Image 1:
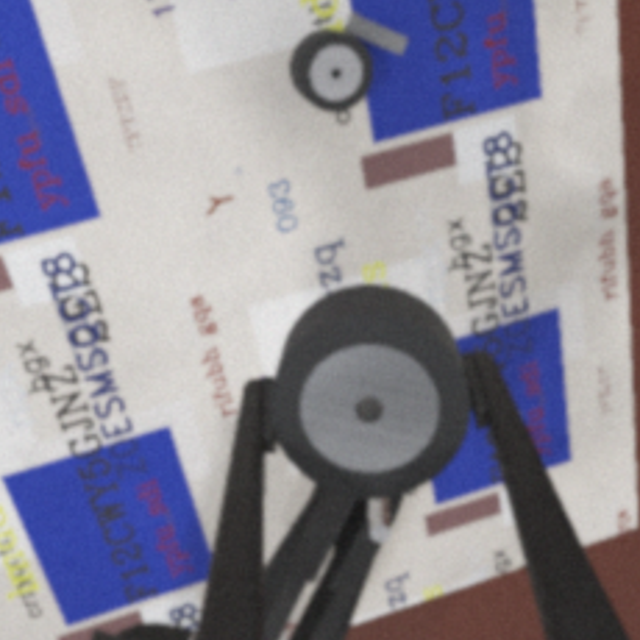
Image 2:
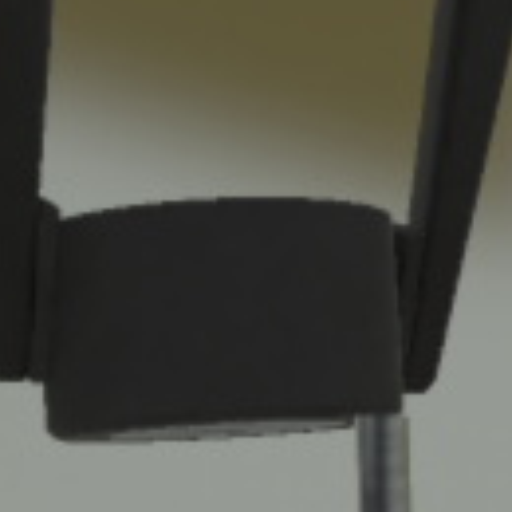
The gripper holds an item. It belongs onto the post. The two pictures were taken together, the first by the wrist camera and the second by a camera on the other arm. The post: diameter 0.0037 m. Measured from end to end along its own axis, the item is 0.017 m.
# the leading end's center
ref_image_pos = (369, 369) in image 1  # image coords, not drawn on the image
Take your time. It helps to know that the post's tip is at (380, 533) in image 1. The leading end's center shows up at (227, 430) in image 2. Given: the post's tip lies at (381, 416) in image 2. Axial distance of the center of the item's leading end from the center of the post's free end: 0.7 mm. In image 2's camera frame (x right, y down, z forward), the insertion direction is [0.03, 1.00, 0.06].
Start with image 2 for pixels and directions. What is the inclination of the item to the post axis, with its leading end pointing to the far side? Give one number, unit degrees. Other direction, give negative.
0
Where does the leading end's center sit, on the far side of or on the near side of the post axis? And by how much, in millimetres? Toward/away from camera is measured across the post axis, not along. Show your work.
Image 2: leading end at (227, 430), post at (381, 416)
Image 1: leading end at (369, 369), post at (380, 533)
Let g be the gap along the axis, d the offset away from image 2's camera, and s the offset to the right in image 2
s ≈ -11.7 mm
In image 2 it looks -0.8 mm out along the axis: 1.0 g - 0.05 d = -0.8
In image 1 it looks -26.9 mm out along the axis: 0.54 g - 0.78 d + 0.31 s = -26.9
Solving: g = 0.7 mm, d = 30.3 mm
Answer: 30.3 mm to the far side
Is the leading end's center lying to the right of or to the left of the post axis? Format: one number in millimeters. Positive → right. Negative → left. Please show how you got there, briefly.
Leading end at (227, 430), post at (381, 416)
Gap along the axis ≈ 0.7 mm
Pushed straight on, it lands at (227, 438)
Its miss has a component of 153.1 px left
Scale that way ≈ 13.09 px/mm
Offset = 153.1 / 13.09 = 11.7 mm
Answer: -11.7
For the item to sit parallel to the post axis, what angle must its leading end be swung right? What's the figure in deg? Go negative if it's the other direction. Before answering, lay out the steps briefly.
Leading end at (227, 430)
10 mm back along its center line: (219, 311)
If it were straight, that would be at (223, 310)
The difference has a component of 4.2 px left
At about 11.94 px/mm, that's 4.2 / 11.94 = 0.4 mm
Its rear end leans asin(0.4 / 10) = 2° that way, so its leading end points right
Answer: -2
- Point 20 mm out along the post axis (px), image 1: (385, 603)
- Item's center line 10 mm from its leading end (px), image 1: (369, 392)
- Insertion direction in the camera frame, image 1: [0.04, -0.34, 0.94]
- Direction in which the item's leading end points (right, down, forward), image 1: [0.07, -0.33, 0.94]
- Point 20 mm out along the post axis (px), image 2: (373, 120)
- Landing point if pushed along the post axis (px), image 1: (369, 367)
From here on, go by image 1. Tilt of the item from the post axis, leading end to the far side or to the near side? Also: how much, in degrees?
1 degree to the far side
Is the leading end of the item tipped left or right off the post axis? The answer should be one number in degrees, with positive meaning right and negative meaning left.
2
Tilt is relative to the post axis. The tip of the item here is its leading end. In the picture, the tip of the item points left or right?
right
